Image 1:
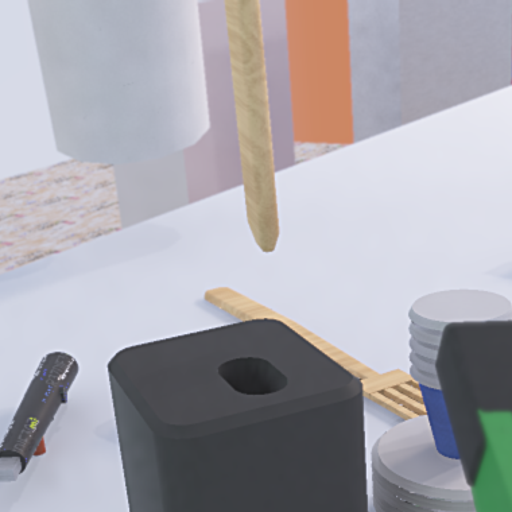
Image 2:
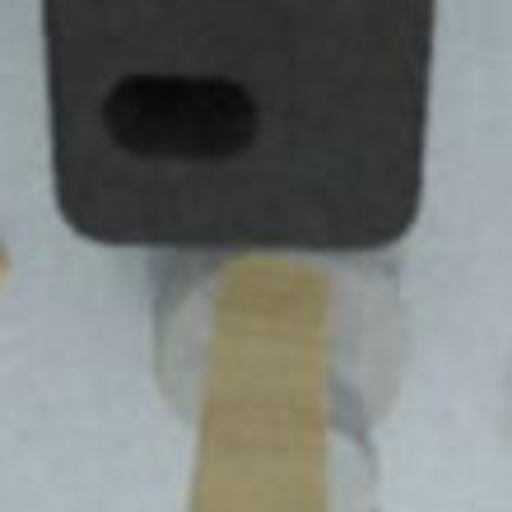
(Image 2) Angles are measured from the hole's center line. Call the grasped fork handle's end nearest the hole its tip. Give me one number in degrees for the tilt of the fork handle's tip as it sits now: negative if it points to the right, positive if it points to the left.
-5°
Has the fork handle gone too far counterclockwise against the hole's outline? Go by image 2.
No
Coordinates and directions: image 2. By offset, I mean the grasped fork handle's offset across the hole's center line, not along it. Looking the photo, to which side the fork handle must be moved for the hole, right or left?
Left
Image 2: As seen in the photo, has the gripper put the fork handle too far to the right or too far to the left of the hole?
It has put it too far to the right.
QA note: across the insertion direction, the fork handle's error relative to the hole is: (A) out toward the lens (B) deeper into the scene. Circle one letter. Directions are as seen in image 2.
B
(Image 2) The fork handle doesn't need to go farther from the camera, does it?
No, it doesn't.
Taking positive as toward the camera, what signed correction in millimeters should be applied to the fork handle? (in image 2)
+10 mm
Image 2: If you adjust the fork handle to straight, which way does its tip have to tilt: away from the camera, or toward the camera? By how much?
Toward the camera, 3 degrees
